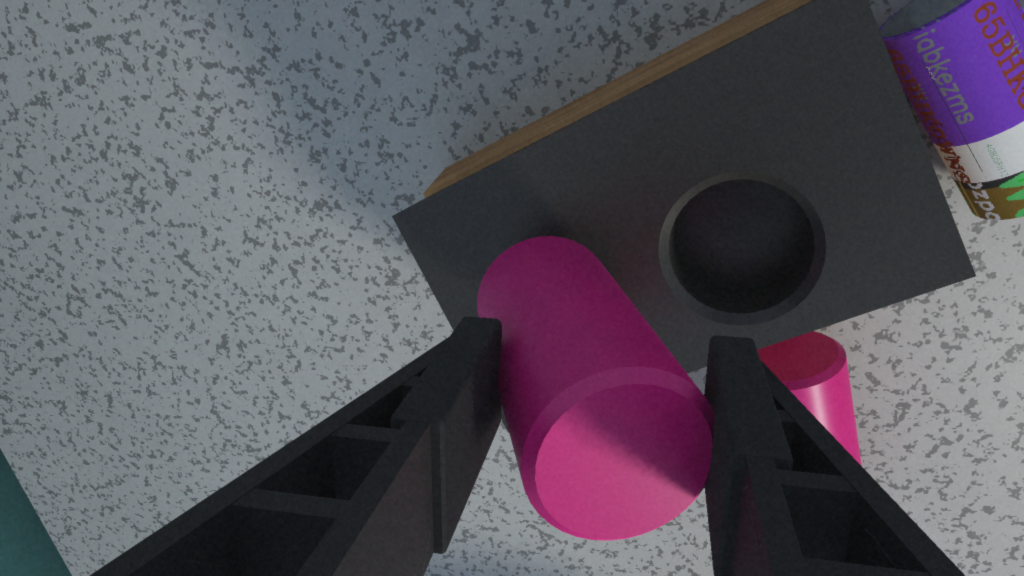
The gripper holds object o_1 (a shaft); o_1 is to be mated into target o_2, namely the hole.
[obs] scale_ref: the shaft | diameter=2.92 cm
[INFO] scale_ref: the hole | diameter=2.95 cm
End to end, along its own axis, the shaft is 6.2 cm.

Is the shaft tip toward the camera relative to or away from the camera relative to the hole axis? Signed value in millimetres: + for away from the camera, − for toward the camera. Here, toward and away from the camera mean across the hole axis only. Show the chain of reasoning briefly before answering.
Tip at (542, 297), hole at (739, 251)
Gap along the axis ≈ 8.9 mm
Pushed straight in, it lands at (552, 284)
Its miss has a component of 99.3 px away from the camera
Scale that way ≈ 4.34 px/mm
Offset = 99.3 / 4.34 = 22.9 mm
=> 22.9

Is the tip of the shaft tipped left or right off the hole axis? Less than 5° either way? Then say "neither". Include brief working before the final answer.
Tip at (542, 297)
50 mm back along its center line: (603, 420)
If it were straight, that would be at (464, 405)
The difference has a component of 132.9 px right
At about 6.45 px/mm, that's 132.9 / 6.45 = 20.6 mm
Its rear end leans asin(20.6 / 50) = 24° that way, so its tip points left
=> left

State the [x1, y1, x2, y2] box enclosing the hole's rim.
[668, 181, 815, 316]

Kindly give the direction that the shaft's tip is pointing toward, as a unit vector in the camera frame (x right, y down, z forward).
[-0.15, -0.36, 0.92]

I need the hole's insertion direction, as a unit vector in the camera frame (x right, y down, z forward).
[0.28, -0.32, 0.91]

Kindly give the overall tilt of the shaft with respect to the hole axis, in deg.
25°
